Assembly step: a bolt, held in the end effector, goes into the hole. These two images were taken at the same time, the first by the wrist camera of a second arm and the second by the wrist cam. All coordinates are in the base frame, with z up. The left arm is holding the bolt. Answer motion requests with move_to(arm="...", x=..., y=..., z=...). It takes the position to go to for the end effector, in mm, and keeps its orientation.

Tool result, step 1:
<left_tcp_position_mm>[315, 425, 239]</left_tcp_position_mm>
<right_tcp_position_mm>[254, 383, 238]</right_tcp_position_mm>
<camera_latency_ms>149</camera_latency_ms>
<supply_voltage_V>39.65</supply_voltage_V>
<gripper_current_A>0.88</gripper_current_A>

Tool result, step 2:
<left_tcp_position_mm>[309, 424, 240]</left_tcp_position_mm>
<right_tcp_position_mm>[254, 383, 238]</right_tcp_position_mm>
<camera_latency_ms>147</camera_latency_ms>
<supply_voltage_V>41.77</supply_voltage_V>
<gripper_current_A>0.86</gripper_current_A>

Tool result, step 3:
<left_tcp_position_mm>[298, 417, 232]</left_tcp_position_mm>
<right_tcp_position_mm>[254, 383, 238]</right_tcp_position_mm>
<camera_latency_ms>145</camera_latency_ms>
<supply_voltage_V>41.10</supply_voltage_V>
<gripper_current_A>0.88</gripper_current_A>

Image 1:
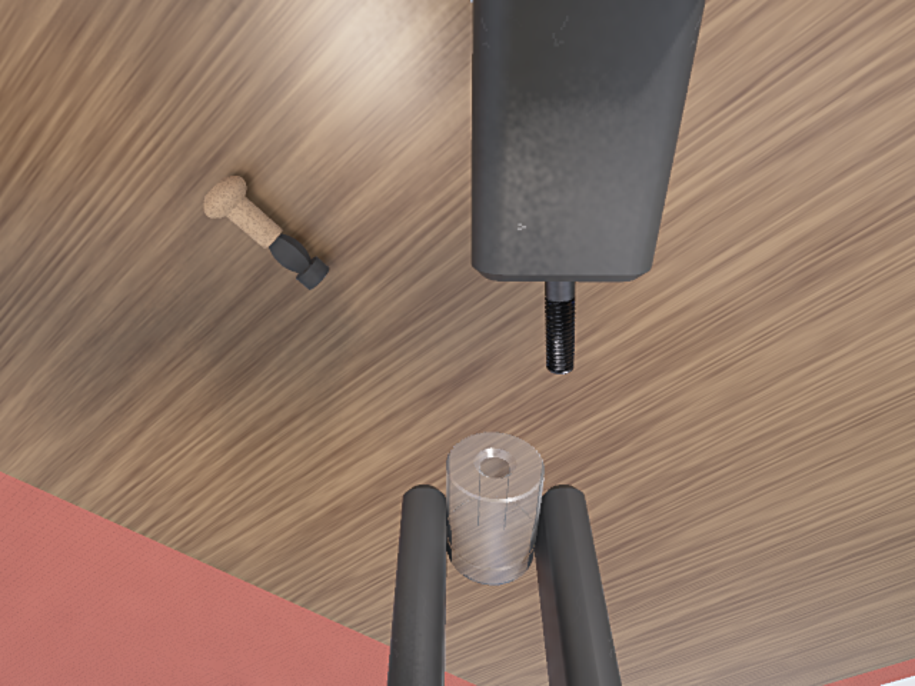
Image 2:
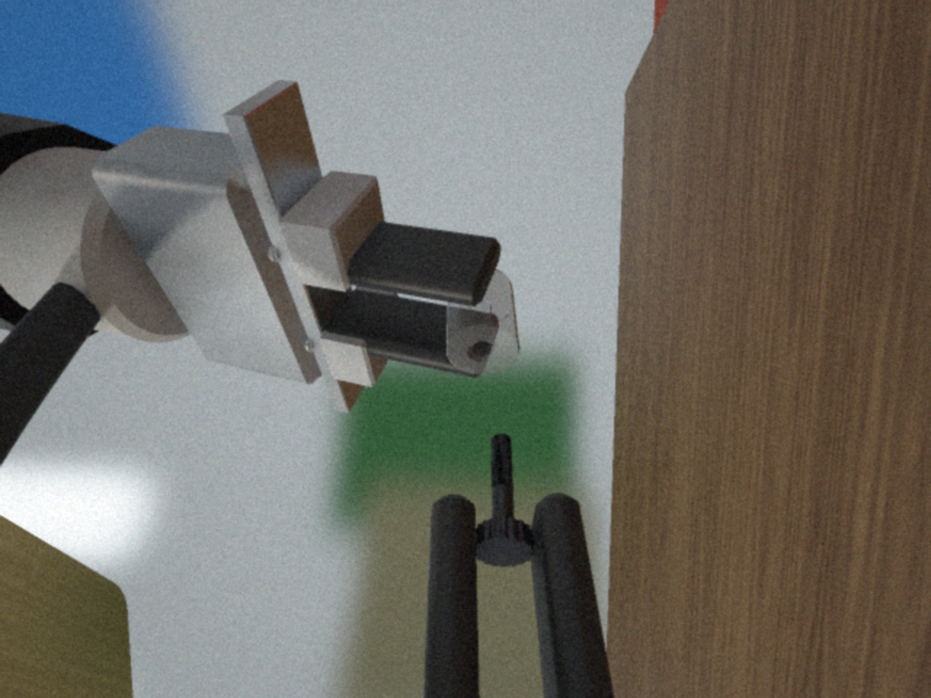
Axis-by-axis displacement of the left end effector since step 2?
[-11, -7, -8]

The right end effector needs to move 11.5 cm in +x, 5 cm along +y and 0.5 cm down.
move_to(arm="right", x=369, y=433, z=233)
